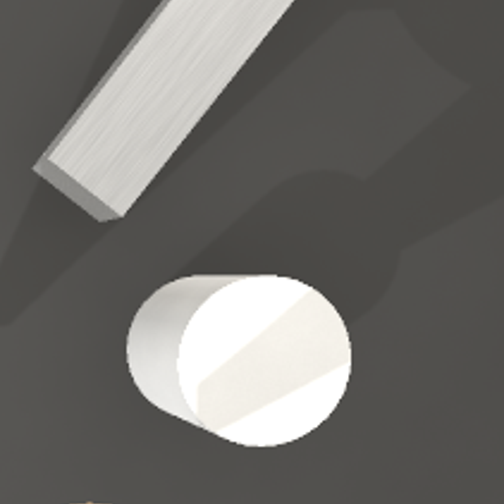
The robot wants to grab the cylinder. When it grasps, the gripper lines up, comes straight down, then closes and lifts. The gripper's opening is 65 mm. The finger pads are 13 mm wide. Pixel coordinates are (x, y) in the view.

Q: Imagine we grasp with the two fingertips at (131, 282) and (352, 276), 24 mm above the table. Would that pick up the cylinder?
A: No.
